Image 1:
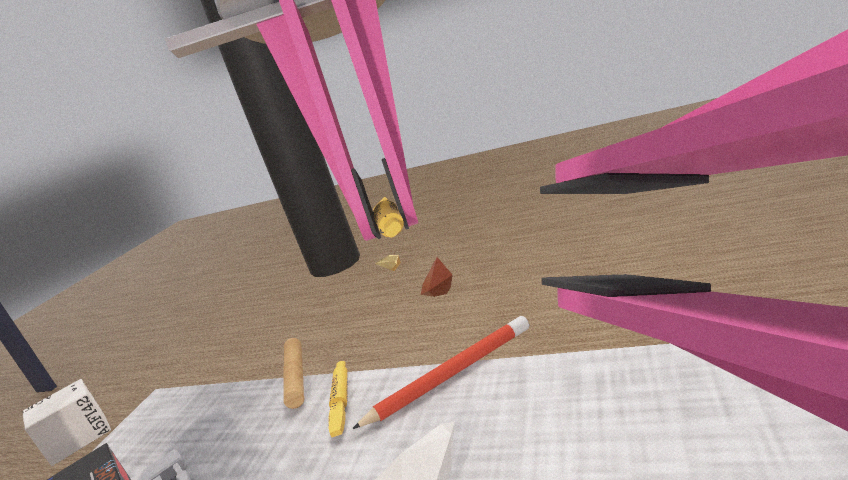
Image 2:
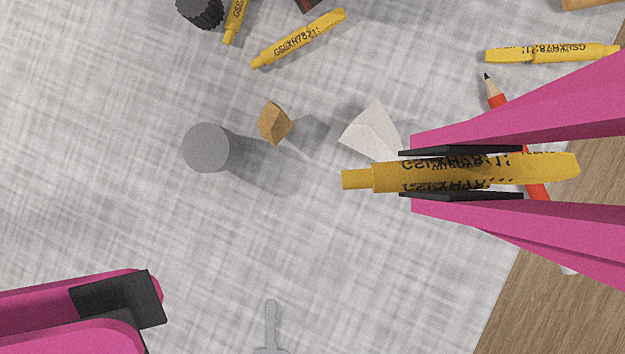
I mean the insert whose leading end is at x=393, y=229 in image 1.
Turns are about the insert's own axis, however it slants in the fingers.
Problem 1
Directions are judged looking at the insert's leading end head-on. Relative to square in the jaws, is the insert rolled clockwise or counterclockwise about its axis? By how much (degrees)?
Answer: 27° counterclockwise
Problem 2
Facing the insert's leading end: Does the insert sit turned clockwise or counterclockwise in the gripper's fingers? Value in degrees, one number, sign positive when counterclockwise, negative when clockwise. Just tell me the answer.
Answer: 27
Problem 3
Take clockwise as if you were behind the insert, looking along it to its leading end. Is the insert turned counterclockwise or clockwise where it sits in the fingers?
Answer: clockwise
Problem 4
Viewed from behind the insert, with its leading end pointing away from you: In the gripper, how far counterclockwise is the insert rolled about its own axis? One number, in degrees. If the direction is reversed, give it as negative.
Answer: -27
